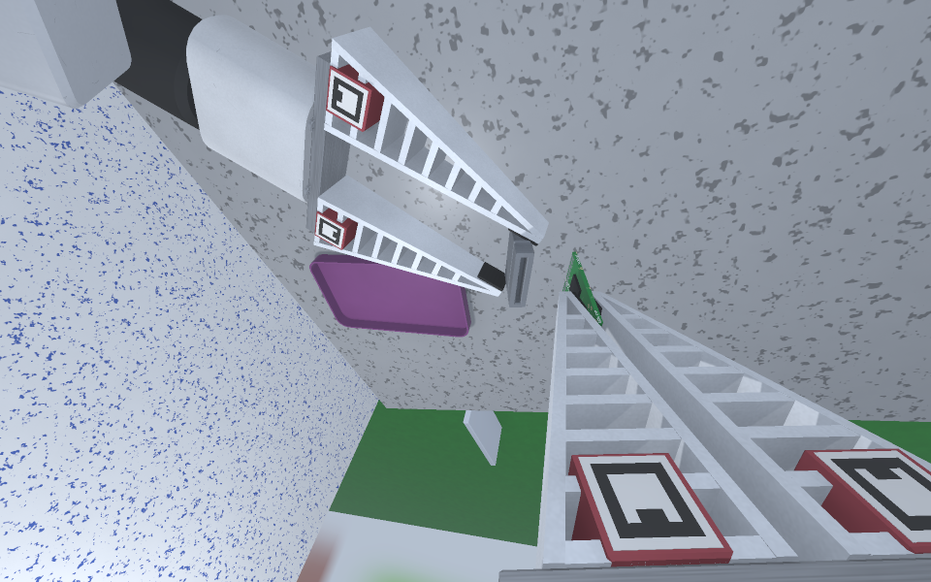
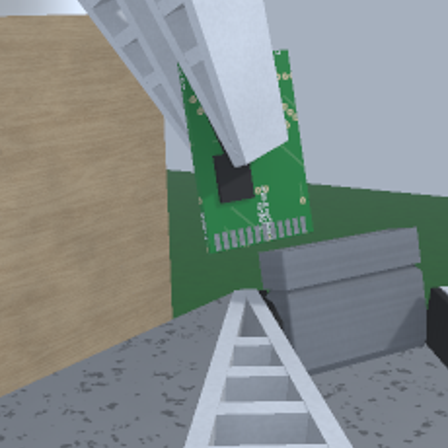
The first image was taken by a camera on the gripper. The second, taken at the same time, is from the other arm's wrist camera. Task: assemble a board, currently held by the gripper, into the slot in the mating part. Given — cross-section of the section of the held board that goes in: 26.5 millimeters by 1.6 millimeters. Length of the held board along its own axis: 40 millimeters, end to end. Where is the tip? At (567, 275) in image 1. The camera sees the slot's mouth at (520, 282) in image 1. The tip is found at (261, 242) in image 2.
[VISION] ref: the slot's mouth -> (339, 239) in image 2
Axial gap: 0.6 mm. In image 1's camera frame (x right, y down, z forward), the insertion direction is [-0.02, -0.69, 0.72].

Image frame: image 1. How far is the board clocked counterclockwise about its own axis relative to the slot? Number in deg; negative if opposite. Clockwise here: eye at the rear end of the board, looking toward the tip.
-1
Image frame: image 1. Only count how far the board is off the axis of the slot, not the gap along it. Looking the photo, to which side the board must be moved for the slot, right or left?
Left
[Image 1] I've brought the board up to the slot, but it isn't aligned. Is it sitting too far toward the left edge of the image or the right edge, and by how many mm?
The right edge, 20.3 mm
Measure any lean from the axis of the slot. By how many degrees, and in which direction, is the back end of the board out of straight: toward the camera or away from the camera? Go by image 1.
2°, toward the camera
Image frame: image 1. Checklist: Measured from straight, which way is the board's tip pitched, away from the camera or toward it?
The tip is pitched 2° away from the camera.
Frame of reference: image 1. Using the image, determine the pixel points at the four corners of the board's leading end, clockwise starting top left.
(572, 251), (576, 251), (563, 297), (560, 297)
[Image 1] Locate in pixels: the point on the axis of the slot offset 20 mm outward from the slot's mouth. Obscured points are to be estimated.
(527, 315)
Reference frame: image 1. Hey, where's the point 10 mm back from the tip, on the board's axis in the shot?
(572, 291)
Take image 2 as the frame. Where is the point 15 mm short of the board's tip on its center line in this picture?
(251, 174)
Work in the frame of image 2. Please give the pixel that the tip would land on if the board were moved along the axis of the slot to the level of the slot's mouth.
(262, 245)
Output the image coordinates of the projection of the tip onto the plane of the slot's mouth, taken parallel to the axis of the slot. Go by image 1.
(567, 274)
